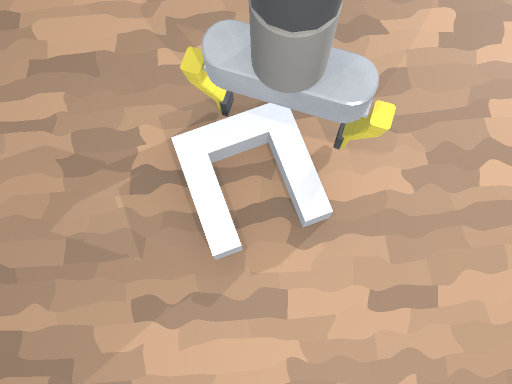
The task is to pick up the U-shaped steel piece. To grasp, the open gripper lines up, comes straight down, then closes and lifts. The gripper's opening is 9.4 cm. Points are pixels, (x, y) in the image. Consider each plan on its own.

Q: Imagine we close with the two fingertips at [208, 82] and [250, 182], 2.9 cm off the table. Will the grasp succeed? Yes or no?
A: No

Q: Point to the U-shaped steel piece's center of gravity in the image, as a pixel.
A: [247, 169]

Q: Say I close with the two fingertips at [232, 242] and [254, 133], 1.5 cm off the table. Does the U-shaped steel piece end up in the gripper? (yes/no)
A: no
